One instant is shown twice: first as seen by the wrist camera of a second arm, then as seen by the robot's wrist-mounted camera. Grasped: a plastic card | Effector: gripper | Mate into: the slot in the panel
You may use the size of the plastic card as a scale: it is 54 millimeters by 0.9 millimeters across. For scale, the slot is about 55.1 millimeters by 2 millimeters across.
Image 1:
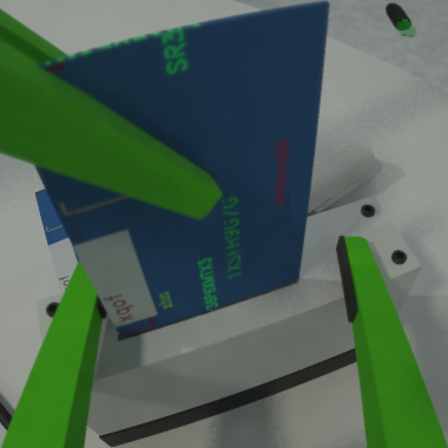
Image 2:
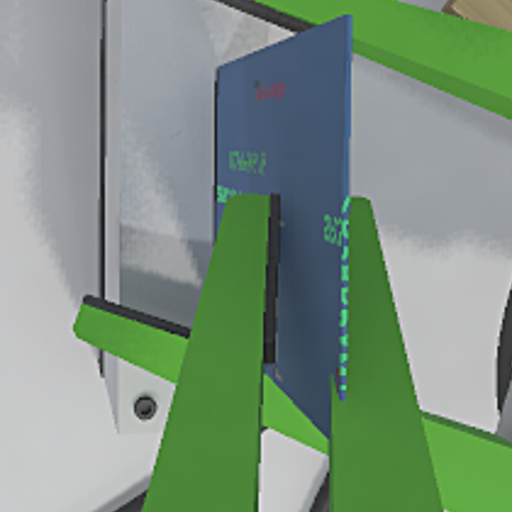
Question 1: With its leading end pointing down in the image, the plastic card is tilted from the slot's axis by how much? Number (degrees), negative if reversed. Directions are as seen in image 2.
0
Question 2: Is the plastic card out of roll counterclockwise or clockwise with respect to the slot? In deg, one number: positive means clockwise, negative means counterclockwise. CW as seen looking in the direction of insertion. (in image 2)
0
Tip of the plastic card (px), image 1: [211, 308]
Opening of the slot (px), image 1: [209, 309]
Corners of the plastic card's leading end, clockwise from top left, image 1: [125, 334], [293, 279], [294, 281], [125, 336]
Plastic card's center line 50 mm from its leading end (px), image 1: [192, 189]
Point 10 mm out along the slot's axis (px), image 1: [206, 291]
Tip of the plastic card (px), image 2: [218, 193]
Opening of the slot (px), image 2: [218, 195]
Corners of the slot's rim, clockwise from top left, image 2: [215, 68], [224, 68], [221, 322], [212, 322]
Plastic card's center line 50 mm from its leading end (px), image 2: [275, 211]
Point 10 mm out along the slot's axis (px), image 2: [227, 199]
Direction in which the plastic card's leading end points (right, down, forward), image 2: [-0.29, -0.03, 0.96]
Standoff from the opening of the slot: 0.2 mm
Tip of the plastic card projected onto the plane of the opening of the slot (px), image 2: [218, 193]
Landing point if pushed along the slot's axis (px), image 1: [211, 308]
